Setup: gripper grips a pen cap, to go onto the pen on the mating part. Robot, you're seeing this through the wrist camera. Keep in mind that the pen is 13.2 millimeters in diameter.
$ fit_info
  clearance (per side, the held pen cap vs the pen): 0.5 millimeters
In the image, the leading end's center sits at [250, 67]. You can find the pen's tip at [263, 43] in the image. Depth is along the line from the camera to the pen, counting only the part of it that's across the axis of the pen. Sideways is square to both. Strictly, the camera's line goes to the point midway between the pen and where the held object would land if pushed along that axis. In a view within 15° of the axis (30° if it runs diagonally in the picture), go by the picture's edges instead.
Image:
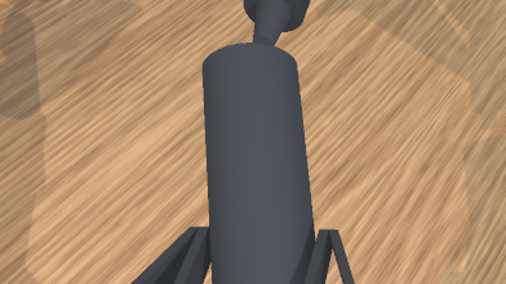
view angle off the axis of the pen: 45°
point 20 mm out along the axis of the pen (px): [238, 122]
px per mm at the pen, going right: 5.6
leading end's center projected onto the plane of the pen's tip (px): [261, 35]
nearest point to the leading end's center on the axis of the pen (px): [253, 75]

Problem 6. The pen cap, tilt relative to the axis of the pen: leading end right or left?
left

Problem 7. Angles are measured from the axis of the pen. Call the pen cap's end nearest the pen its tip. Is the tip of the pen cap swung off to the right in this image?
No.

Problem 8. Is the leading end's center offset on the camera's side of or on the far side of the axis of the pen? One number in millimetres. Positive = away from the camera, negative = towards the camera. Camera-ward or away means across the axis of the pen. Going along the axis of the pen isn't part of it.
-2.0

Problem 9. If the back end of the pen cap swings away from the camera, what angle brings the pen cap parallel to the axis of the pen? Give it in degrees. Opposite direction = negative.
-9

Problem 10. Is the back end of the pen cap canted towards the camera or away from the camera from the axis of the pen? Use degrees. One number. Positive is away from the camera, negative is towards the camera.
9
